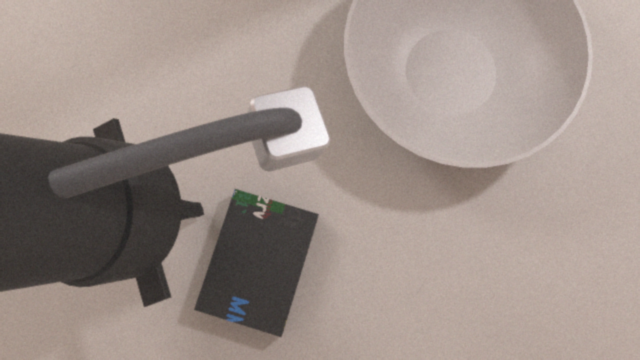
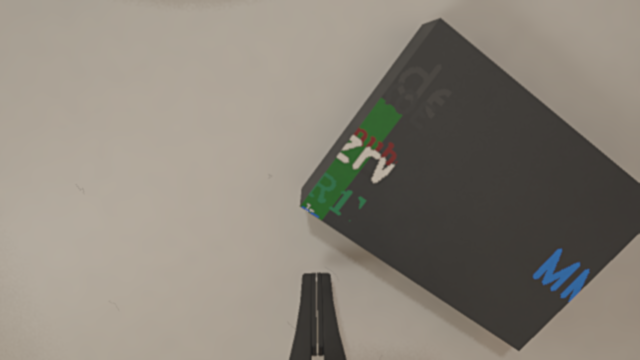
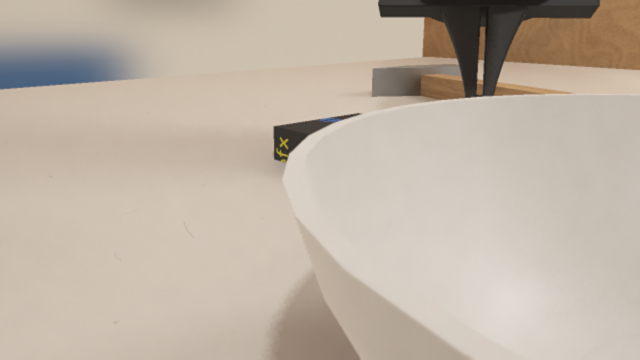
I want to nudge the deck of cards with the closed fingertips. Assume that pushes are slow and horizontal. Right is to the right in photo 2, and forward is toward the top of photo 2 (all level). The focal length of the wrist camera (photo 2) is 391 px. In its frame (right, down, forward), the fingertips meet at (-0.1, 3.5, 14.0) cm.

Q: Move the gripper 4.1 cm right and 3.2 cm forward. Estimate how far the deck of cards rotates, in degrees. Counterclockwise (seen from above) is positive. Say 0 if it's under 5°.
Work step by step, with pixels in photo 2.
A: The push goes from (316, 277) to (439, 191).
In photo 2, it goes mostly right.
The center of mass is at (473, 196).
The push's line passes above the center of mass.
Pushing right, above the center of mass, turns it clockwise.
Answer: -10

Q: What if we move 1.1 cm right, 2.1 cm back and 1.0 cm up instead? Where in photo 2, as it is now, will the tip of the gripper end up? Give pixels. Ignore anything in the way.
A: (349, 346)

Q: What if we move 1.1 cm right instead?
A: (348, 276)

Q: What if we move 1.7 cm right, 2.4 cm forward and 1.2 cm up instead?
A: (370, 229)

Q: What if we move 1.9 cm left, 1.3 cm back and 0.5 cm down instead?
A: (265, 300)
